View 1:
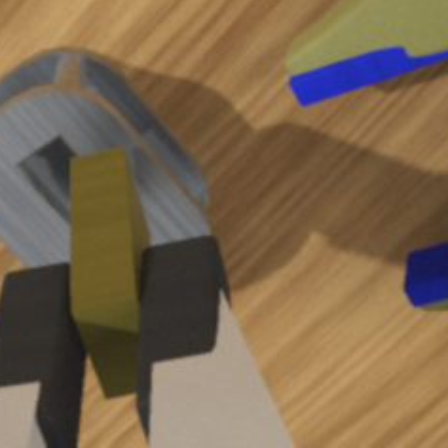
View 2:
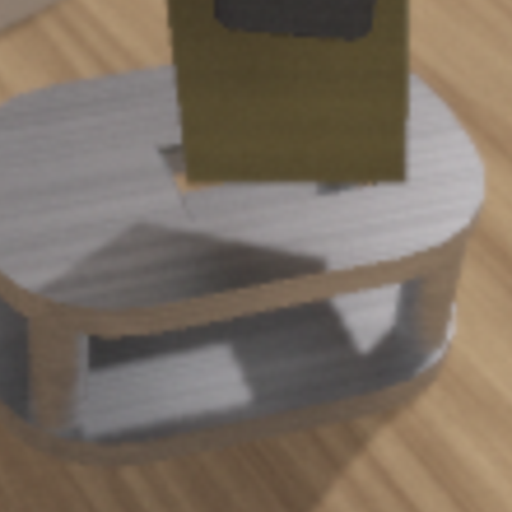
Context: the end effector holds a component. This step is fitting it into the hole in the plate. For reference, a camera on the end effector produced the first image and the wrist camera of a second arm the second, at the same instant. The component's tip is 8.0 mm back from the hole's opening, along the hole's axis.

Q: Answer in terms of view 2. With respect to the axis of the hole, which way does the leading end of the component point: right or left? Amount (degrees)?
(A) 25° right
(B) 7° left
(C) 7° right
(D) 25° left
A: C
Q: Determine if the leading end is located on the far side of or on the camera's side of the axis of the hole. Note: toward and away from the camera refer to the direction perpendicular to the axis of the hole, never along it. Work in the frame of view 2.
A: Camera's side
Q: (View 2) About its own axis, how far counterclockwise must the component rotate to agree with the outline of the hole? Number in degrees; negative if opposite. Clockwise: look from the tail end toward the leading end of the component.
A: 25
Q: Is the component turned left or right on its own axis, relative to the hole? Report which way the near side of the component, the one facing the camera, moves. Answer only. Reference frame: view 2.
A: Left
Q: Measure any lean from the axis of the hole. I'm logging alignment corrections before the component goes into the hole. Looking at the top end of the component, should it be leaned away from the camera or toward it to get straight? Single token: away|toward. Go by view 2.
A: away
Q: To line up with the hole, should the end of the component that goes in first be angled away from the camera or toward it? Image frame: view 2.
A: toward
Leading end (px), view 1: (110, 196)
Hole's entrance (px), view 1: (73, 190)
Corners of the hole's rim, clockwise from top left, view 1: (18, 166), (59, 137), (127, 213), (86, 240)
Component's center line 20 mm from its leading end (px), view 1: (115, 278)
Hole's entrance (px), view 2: (274, 164)
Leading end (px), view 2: (298, 147)
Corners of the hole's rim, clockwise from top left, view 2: (163, 150), (349, 116), (388, 178), (195, 214)
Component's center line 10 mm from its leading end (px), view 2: (293, 51)
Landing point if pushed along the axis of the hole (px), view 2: (290, 220)
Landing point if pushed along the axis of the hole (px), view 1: (112, 172)
